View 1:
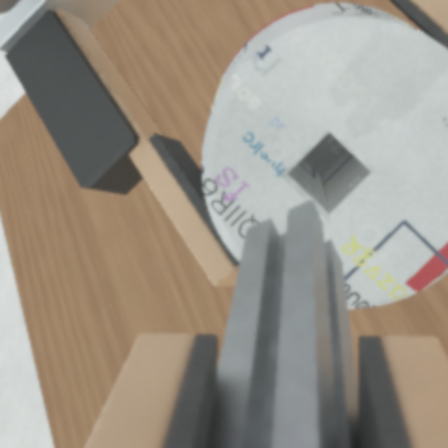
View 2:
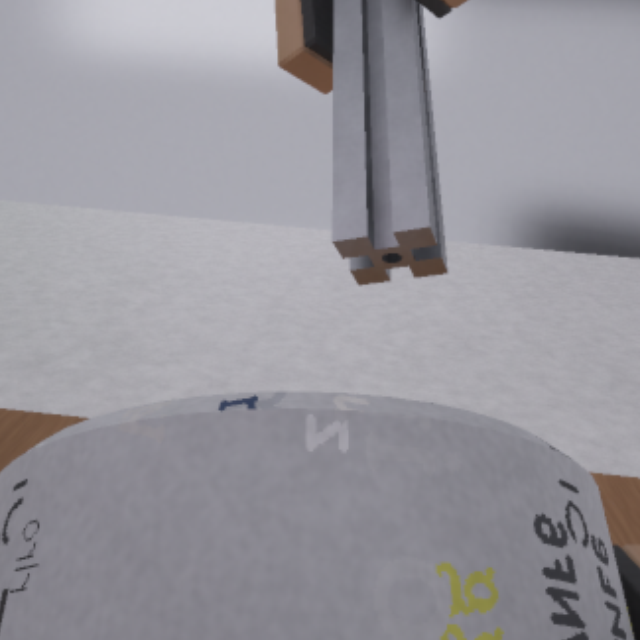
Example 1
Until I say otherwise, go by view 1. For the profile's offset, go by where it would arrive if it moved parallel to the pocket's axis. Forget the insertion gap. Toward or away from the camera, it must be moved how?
Toward the camera
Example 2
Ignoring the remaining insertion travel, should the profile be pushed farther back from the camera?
No.
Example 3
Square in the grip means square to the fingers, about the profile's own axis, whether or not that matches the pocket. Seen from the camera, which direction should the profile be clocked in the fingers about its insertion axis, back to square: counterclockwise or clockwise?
clockwise
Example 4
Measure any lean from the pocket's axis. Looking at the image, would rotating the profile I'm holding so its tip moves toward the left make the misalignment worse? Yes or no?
No
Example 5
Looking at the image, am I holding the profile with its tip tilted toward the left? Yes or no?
No
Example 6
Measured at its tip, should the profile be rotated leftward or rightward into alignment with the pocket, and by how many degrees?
Leftward, 3°
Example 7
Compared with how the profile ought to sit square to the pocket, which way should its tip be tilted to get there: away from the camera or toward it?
Toward it
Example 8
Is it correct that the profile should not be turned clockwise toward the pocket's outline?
Yes
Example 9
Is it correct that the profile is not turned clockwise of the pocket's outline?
No
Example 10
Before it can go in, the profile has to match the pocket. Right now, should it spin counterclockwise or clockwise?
counterclockwise
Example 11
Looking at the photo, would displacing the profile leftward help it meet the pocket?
No
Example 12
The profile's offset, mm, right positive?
-7 mm
